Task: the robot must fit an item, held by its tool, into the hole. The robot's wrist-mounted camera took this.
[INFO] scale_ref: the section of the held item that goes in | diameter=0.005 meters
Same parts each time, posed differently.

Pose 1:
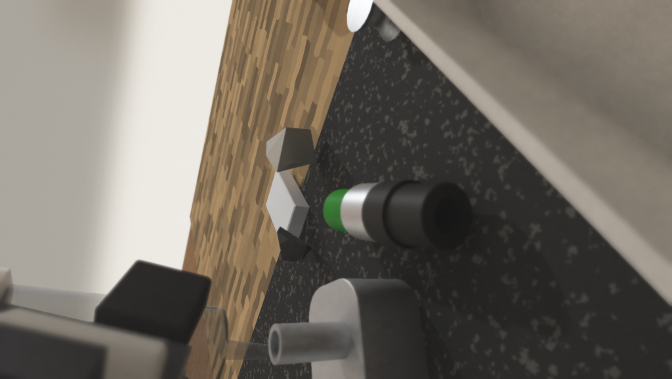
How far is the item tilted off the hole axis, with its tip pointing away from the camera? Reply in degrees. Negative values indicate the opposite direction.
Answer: +6
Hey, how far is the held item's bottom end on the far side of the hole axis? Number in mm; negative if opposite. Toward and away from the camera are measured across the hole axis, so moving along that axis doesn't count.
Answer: +2
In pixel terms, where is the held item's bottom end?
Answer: (265,351)

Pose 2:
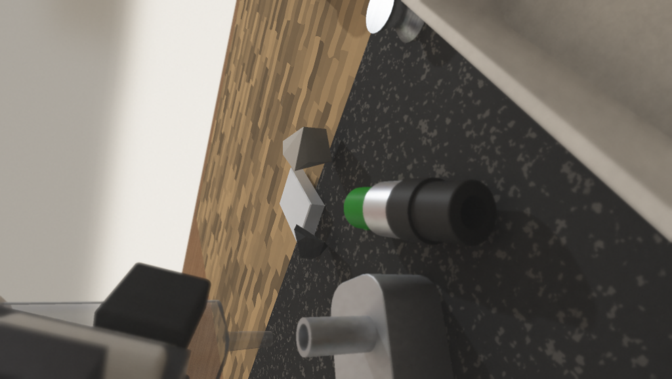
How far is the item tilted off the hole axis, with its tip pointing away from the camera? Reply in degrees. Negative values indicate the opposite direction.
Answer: 0
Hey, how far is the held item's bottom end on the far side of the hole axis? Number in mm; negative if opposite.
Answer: 0
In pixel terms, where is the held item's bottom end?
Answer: (270,338)

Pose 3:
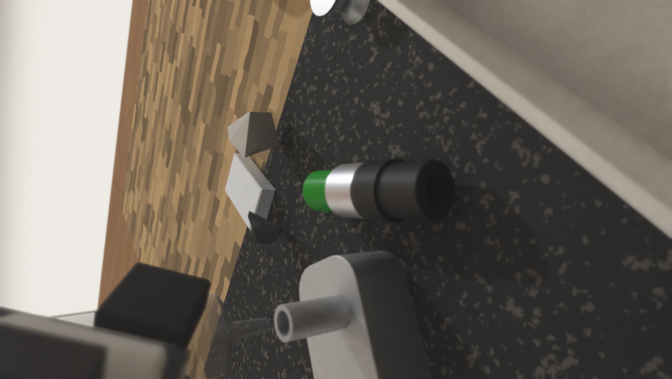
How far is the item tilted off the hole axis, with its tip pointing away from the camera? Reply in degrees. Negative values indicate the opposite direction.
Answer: 0
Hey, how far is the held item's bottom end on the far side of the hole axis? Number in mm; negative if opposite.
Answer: 0
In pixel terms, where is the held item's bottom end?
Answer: (266,324)

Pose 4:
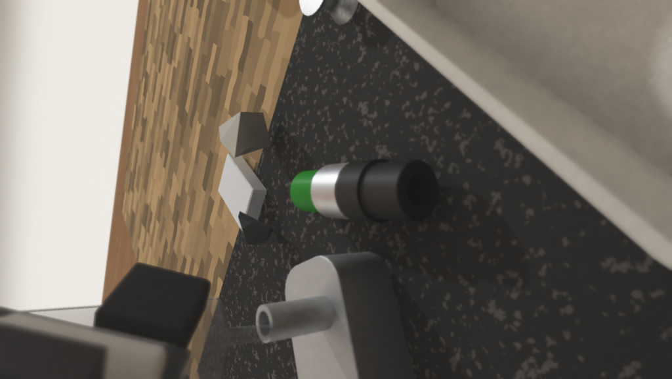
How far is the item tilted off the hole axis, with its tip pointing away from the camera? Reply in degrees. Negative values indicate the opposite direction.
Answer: -3
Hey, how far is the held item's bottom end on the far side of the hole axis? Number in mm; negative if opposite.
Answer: -4
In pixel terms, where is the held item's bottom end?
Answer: (268,332)

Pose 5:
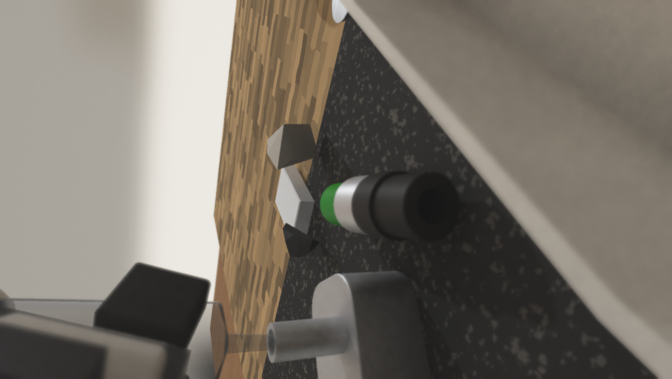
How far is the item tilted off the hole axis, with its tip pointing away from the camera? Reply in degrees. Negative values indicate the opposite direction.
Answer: +5
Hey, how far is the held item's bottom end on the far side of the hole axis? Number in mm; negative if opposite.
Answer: -3
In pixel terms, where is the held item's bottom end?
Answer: (270,342)

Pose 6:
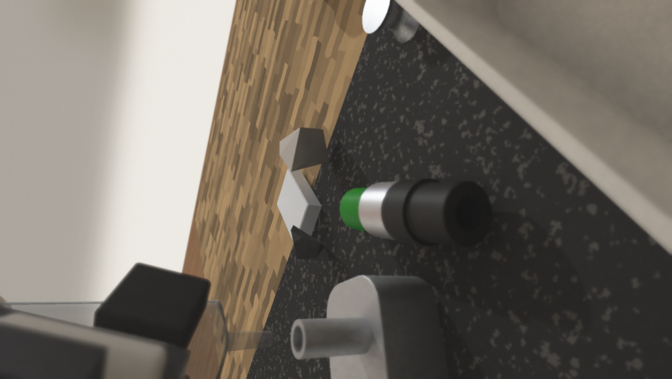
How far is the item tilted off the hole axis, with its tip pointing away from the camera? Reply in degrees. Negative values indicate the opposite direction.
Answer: 0
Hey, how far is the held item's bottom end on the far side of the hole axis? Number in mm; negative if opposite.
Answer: 0
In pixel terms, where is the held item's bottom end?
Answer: (270,338)

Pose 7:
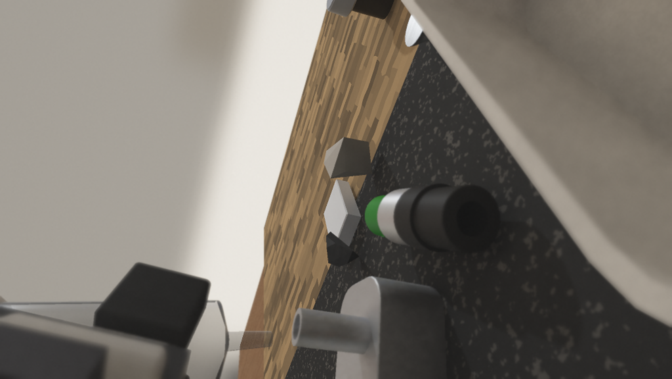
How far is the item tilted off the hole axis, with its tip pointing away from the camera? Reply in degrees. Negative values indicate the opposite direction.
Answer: +9
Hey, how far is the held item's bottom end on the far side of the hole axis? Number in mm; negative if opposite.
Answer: -5
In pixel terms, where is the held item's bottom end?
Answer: (270,338)

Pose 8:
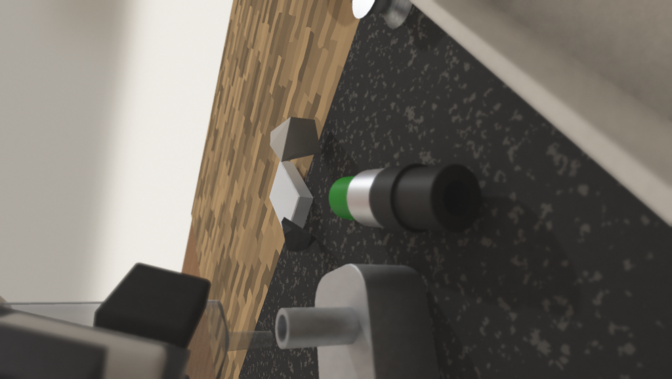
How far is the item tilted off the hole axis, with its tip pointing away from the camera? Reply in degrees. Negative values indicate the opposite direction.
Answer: 0
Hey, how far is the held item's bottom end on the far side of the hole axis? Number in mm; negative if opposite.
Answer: +2
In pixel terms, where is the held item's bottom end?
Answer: (270,338)
